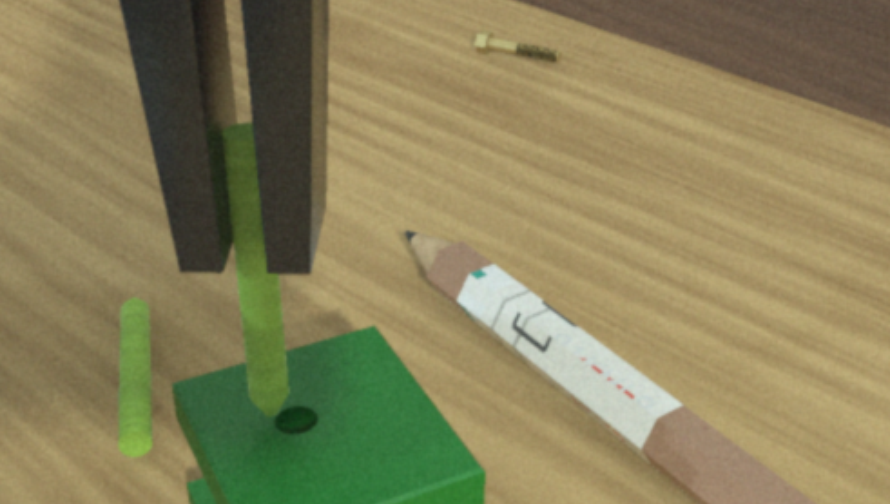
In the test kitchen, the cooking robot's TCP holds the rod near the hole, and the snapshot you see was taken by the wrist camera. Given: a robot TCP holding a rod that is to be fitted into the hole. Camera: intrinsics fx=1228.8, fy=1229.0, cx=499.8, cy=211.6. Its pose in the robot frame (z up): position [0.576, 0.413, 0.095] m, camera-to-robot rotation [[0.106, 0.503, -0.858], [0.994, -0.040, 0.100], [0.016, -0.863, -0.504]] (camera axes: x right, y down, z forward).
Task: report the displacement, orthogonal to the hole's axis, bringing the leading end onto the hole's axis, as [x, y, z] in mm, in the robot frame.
[-0.2, 2.7, 0.0]
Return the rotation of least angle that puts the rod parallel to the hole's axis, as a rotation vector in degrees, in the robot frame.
[0, 2, 0]
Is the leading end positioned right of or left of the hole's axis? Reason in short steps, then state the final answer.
Leading end at (270, 411), hole at (296, 420)
Gap along the axis ≈ 1.6 mm
Pushed straight in, it lands at (272, 422)
Its miss has a component of 24.5 px left
Scale that way ≈ 9.1 px/mm
Offset = 24.5 / 9.1 = 2.7 mm
Answer: left
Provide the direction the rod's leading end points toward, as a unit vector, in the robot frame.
[0.04, 0.00, -1.00]
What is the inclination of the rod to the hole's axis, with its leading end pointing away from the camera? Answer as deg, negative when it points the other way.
-2
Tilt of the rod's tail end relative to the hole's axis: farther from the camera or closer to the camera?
farther
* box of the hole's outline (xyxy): [274, 406, 318, 434]
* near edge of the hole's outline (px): (297, 434)
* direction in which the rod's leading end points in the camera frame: [-0.01, 0.88, 0.47]
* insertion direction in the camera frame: [-0.02, 0.86, 0.50]
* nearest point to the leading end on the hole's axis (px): (295, 409)
